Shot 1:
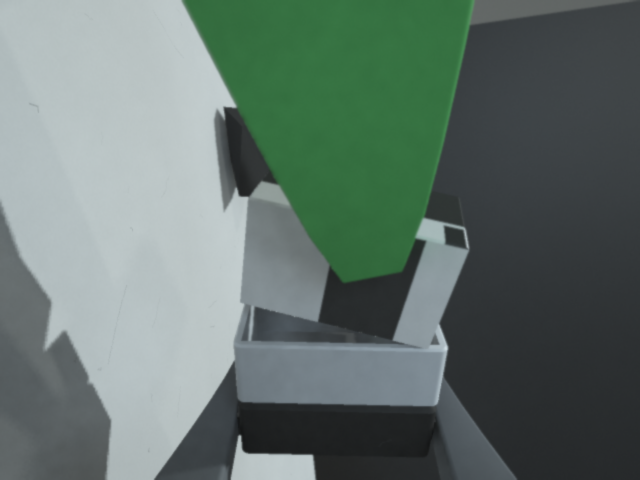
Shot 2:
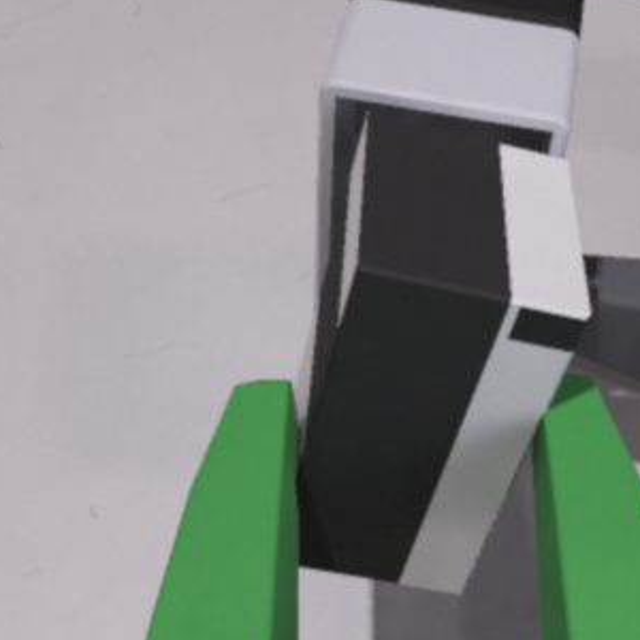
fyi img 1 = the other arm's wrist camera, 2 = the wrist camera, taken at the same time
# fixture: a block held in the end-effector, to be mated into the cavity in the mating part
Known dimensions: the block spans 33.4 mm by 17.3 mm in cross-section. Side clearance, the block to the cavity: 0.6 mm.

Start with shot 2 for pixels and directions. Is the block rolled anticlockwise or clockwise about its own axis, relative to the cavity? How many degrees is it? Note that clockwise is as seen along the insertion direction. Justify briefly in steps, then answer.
Across its leading end, its midline runs from (325, 268) to (507, 307)
Matched to the cavity, that would run from (323, 280) to (510, 295)
So it's rolled about 9° clockwise
Final answer: clockwise, 9°
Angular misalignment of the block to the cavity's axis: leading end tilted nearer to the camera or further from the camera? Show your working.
Leading end at (417, 288)
20 mm back along its center line: (416, 440)
If it were straight, that would be at (382, 458)
The difference has a component of 21.3 px nearer to the camera
At about 7.45 px/mm, that's 21.3 / 7.45 = 2.9 mm
Its tail end leans asin(2.9 / 20) = 8° that way, so its leading end points further from the camera
Final answer: further
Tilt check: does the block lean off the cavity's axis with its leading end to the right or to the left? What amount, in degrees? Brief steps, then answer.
Leading end at (417, 288)
20 mm back along its center line: (416, 440)
If it were straight, that would be at (382, 458)
The difference has a component of 29.1 px to the right
At about 12.33 px/mm, that's 29.1 / 12.33 = 2.4 mm
Its tail end leans asin(2.4 / 20) = 7° that way, so its leading end points to the left
Final answer: left, 7°
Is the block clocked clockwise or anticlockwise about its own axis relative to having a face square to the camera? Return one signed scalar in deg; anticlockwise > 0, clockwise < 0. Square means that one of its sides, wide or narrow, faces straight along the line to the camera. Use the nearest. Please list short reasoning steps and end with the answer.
Across its leading end, its midline runs from (325, 268) to (507, 307)
Square to the camera, that would run from (323, 286) to (511, 289)
So it's rolled about 14° clockwise
Final answer: -14
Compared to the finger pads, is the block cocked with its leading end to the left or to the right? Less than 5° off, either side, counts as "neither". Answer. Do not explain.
neither
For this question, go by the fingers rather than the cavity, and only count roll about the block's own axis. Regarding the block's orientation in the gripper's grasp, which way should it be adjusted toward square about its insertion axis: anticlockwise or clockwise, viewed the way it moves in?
Anticlockwise
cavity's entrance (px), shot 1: (338, 312)
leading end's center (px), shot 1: (339, 296)
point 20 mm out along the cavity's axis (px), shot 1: (343, 216)
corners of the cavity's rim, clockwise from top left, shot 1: (255, 284), (419, 288), (439, 345), (240, 340)
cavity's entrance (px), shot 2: (426, 262)
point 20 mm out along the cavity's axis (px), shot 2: (392, 426)
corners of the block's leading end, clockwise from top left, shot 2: (367, 109), (567, 158), (458, 431), (291, 398)
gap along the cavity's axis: 3.5 mm
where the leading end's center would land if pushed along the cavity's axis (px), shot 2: (423, 262)
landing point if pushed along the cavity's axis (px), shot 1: (338, 311)
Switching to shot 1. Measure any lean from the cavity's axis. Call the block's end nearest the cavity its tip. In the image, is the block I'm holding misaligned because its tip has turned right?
No
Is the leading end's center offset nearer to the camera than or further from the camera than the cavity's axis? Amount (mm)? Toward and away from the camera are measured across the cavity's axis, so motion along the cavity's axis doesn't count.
further, 0.3 mm
